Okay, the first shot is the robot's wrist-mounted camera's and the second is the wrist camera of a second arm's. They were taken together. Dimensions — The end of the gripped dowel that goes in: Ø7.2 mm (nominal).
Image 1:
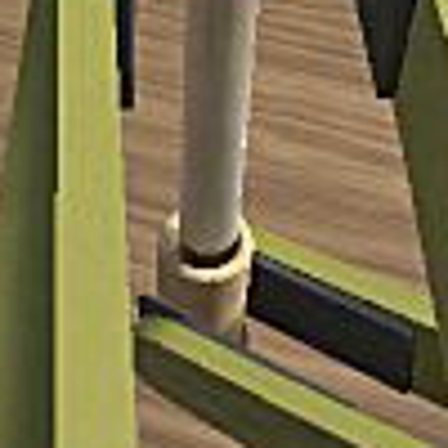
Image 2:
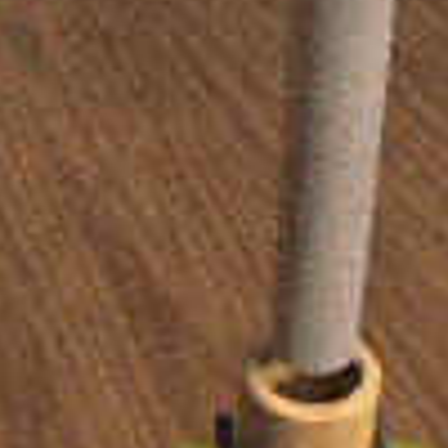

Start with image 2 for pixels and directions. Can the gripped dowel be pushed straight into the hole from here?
Yes. It's lined up and straight, so slide it straight in.
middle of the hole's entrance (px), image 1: (205, 239)
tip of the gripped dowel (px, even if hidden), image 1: (207, 233)
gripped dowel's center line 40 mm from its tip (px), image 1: (220, 9)
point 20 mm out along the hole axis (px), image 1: (213, 141)
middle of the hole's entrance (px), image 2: (311, 368)
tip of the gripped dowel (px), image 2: (311, 352)
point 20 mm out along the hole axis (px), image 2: (331, 168)
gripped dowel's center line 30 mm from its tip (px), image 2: (339, 25)
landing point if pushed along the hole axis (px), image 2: (309, 370)
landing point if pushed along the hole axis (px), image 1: (207, 242)
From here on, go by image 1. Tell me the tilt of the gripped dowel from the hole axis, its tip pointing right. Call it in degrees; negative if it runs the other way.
1
